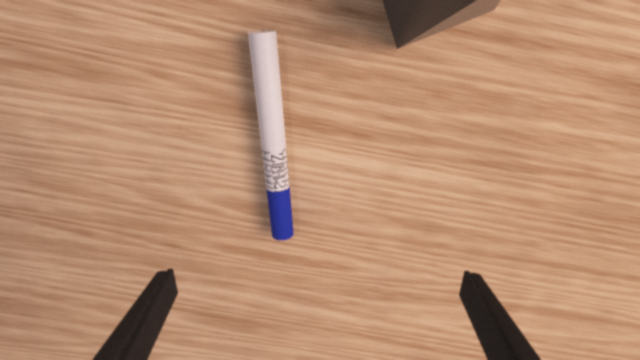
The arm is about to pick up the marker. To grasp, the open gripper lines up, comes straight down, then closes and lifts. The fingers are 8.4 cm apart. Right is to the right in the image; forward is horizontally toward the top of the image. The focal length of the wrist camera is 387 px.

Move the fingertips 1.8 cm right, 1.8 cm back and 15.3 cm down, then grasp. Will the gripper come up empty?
Yes.

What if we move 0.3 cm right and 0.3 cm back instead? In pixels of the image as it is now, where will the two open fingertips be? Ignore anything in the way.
[187, 288] and [469, 290]

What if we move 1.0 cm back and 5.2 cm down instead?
[220, 215] and [417, 217]

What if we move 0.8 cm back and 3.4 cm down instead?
[209, 235] and [429, 237]

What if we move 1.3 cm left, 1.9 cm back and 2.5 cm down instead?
[171, 272] and [395, 274]

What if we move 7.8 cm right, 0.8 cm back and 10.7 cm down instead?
[385, 158] and [538, 159]

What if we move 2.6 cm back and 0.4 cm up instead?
[185, 354] and [451, 356]

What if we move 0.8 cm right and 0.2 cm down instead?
[205, 276] and [486, 278]
